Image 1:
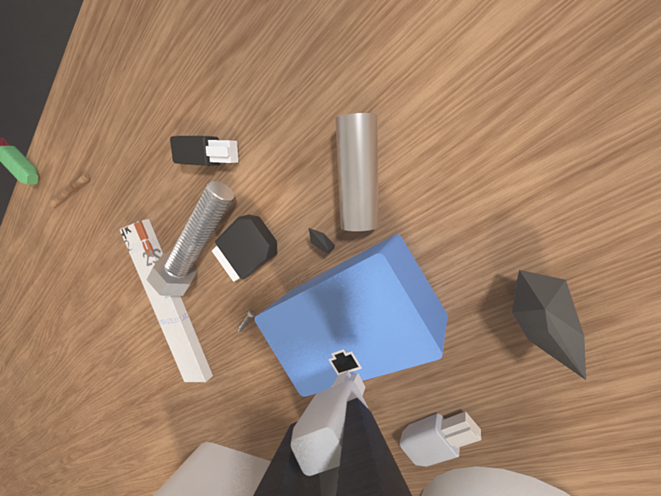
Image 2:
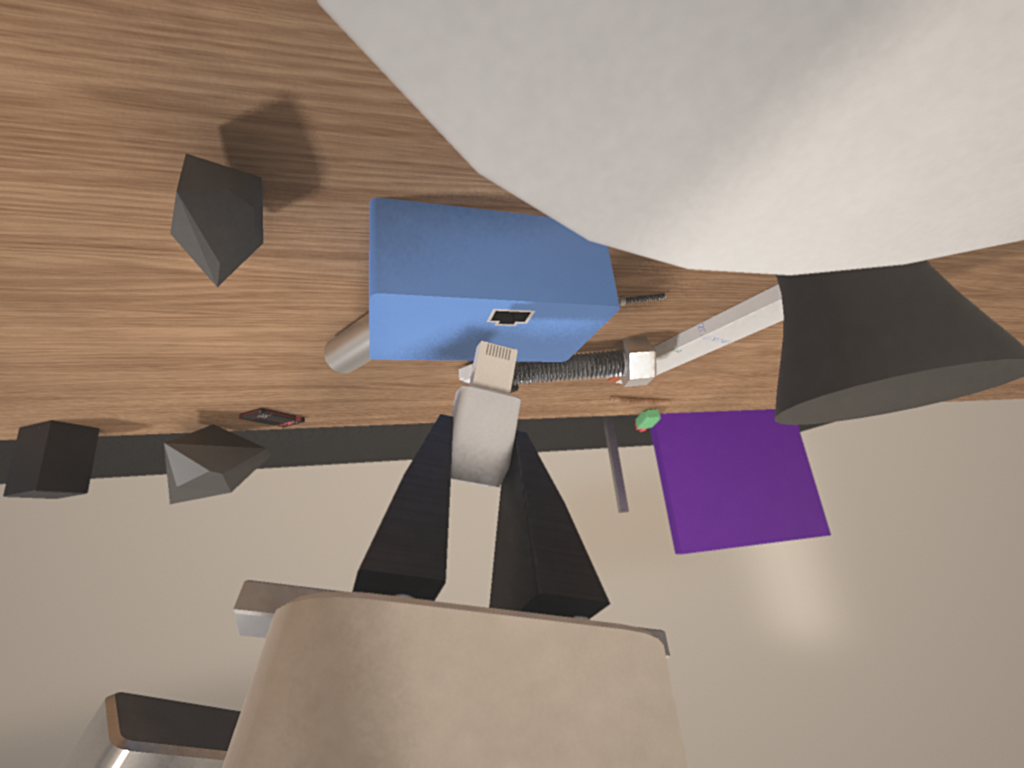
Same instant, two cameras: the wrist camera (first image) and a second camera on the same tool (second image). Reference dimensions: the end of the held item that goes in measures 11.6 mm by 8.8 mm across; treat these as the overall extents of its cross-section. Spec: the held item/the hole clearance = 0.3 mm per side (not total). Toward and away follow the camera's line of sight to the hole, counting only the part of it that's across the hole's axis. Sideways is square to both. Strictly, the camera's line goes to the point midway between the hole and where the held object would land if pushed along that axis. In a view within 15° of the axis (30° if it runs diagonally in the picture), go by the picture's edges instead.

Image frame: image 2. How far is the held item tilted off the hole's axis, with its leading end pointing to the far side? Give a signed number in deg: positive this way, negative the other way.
-4
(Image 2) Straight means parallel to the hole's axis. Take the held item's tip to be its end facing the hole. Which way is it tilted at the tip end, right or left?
right
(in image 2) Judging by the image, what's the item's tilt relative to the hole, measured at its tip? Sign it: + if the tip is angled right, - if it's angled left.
16°
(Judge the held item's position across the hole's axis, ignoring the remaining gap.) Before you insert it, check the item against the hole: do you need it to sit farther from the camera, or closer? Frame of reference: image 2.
Farther
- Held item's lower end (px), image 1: (349, 384)
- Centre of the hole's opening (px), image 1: (344, 363)
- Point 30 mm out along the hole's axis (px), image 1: (316, 411)
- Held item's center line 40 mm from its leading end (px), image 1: (319, 448)
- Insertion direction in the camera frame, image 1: [0.40, -0.27, 0.87]
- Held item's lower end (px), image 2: (497, 347)
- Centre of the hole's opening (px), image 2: (510, 316)
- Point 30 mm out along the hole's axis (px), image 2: (520, 403)
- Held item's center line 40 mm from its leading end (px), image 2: (472, 477)
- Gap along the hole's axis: 12.8 mm
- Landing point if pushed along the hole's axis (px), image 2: (493, 311)
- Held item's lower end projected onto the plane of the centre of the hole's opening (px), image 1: (359, 365)
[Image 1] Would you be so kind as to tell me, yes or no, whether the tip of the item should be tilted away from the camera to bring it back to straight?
No
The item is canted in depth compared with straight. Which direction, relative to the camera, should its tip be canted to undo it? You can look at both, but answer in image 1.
Toward the camera
